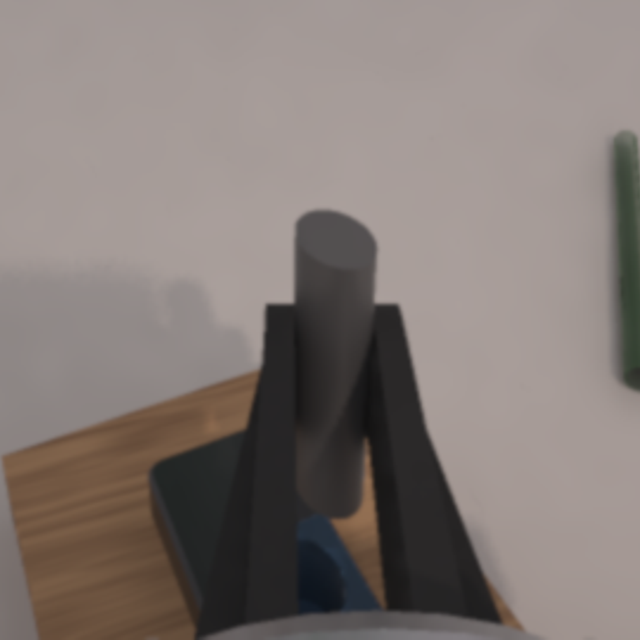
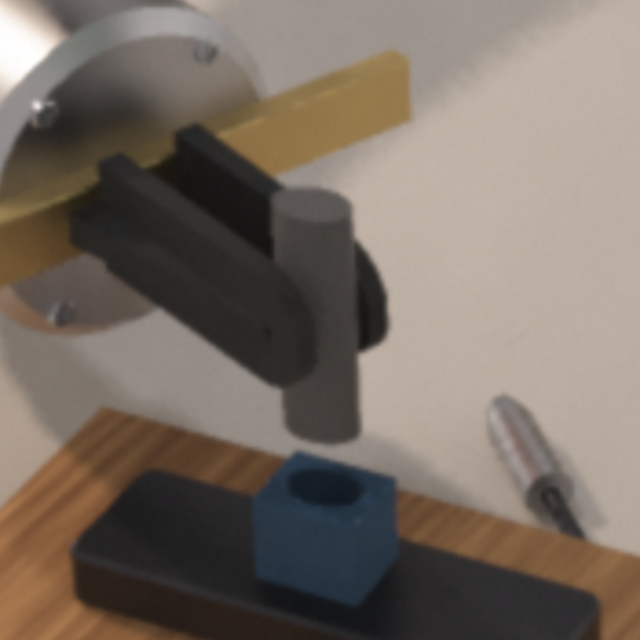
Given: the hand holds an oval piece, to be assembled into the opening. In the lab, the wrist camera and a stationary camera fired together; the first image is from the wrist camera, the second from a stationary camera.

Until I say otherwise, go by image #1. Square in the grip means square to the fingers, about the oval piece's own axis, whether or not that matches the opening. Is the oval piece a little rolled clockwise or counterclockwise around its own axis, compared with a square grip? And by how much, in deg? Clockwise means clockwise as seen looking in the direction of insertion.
counterclockwise, 25°
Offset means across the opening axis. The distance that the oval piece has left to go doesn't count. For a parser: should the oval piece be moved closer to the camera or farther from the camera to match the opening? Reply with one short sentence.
It should be moved closer to the camera.
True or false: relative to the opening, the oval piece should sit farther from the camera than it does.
False
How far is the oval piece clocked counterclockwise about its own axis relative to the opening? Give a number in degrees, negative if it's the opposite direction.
0
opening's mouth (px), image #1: (309, 578)
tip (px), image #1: (327, 481)
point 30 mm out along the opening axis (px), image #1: (311, 440)
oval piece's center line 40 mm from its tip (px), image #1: (334, 272)
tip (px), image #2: (322, 426)
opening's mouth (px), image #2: (324, 486)
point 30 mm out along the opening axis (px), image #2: (318, 347)
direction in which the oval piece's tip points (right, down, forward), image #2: [-0.03, 0.85, 0.53]
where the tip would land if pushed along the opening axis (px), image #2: (325, 503)
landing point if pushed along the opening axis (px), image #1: (325, 554)
